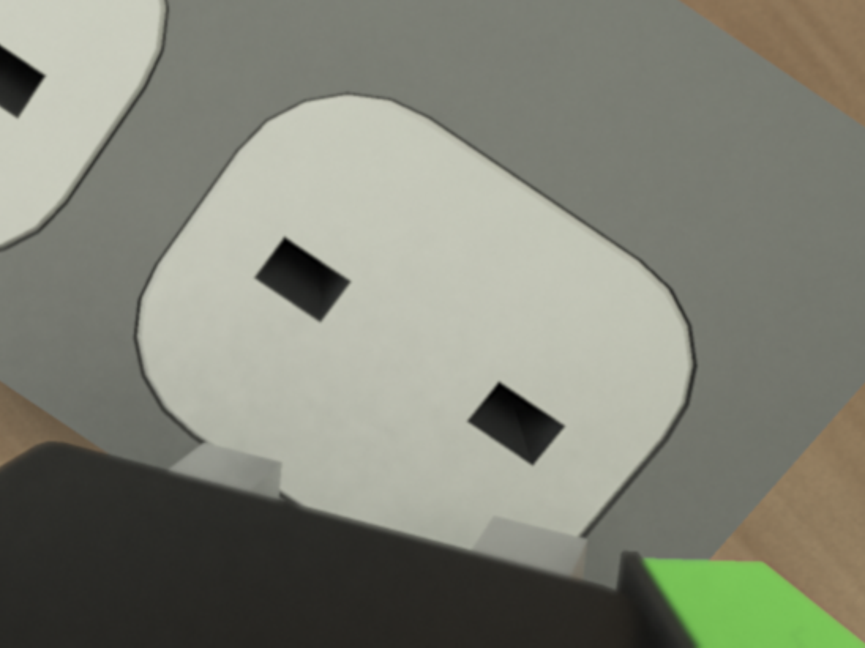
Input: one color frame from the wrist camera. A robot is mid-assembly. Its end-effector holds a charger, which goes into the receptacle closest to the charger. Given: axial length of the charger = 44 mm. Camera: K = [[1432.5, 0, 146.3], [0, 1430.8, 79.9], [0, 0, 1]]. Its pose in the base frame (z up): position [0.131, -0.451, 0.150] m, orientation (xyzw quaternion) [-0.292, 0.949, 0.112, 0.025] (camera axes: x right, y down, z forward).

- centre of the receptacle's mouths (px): (409, 351)
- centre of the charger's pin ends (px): (383, 512)
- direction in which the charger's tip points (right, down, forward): [0.44, -0.08, 0.89]
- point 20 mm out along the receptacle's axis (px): (427, 458)
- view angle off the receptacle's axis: 22 deg

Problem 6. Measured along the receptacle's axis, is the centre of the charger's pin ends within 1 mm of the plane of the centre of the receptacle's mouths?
no
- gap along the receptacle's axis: 20 mm
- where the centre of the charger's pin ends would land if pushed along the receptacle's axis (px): (372, 396)
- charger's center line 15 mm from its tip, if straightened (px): (395, 631)

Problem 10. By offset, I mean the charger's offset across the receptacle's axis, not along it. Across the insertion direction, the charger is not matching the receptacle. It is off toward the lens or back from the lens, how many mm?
Back from the lens, 4 mm.

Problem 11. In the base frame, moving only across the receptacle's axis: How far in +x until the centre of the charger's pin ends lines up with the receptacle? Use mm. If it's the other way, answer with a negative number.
0

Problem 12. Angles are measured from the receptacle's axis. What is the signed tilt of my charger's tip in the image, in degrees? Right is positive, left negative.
19°

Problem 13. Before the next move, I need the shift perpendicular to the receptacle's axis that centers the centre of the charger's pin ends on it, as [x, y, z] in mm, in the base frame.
[-0.2, -5.1, 0.0]

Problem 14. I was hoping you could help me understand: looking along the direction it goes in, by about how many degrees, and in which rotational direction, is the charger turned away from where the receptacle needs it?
31° counterclockwise

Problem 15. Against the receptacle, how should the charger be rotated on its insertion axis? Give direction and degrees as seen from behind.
Clockwise 31°

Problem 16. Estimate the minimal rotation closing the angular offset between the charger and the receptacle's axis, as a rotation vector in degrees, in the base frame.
[6, -20, 0]

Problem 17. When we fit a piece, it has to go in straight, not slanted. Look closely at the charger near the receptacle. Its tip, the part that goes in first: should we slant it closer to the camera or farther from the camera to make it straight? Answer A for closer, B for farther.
A

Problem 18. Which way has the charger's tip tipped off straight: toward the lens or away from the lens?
Away from the lens, by 9°.
